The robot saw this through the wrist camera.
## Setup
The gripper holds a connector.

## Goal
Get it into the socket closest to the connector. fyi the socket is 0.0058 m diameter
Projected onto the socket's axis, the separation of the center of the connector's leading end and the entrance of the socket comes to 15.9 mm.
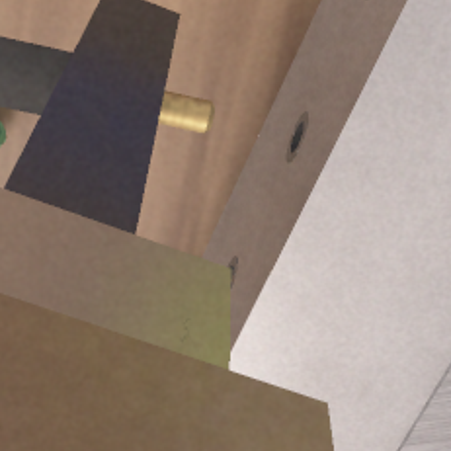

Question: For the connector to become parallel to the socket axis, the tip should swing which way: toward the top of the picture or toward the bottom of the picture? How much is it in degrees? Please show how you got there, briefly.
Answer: Tip at (212, 118)
30 mm back along its center line: (32, 78)
If it were straight, that would be at (39, 53)
The difference has a component of 25.7 px toward the bottom of the picture
At about 6.24 px/mm, that's 25.7 / 6.24 = 4.1 mm
Its tail end leans asin(4.1 / 30) = 8° that way, so its tip points toward the top of the picture
=> Down, 8 degrees
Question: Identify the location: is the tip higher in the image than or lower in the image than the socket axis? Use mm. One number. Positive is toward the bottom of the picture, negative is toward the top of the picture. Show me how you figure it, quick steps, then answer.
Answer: Tip at (212, 118), socket at (297, 137)
Gap along the axis ≈ 15.9 mm
Pushed straight in, it lands at (300, 151)
Its miss has a component of 11.8 px toward the bottom of the picture
Scale that way ≈ 5.9 px/mm
Offset = 11.8 / 5.9 = 2.0 mm
=> 2.0
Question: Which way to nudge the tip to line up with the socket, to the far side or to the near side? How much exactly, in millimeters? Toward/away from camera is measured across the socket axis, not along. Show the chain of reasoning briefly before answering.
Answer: Tip at (212, 118), socket at (297, 137)
Gap along the axis ≈ 15.9 mm
Pushed straight in, it lands at (300, 151)
Its miss has a component of 7.9 px to the near side
Scale that way ≈ 1.42 px/mm
Offset = 7.9 / 1.42 = 5.6 mm
=> Far side, 5.6 mm
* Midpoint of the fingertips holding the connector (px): (110, 84)
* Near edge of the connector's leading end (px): (213, 118)
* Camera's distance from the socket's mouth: 14.8 cm
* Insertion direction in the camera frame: [0.93, 0.36, 0.12]
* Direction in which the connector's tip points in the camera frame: [0.97, 0.22, 0.07]
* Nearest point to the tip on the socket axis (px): (212, 105)
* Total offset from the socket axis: 5.9 mm
